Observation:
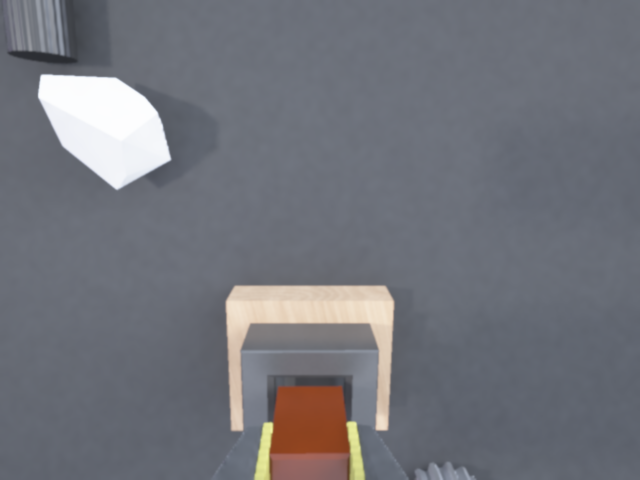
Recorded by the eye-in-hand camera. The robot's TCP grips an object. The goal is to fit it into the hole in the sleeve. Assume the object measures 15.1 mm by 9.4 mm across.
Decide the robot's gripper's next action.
It's lined up and straight, so push it straight in.
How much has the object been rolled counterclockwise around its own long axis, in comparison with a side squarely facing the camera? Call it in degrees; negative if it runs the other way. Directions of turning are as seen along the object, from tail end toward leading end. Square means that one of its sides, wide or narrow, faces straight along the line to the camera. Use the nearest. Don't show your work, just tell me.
0.0
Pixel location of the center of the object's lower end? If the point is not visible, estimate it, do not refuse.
(310, 402)
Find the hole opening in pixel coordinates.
(309, 402)
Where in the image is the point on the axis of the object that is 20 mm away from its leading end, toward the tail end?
(309, 463)
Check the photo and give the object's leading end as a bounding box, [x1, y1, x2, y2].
[281, 387, 338, 417]
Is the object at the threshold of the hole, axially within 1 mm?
Yes
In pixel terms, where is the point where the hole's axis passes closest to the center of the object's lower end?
(309, 403)
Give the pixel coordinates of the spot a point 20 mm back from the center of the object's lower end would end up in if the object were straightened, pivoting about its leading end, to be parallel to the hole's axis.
(309, 463)
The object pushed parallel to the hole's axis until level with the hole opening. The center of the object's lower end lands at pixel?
(310, 402)
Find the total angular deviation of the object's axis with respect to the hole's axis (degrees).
0.1°
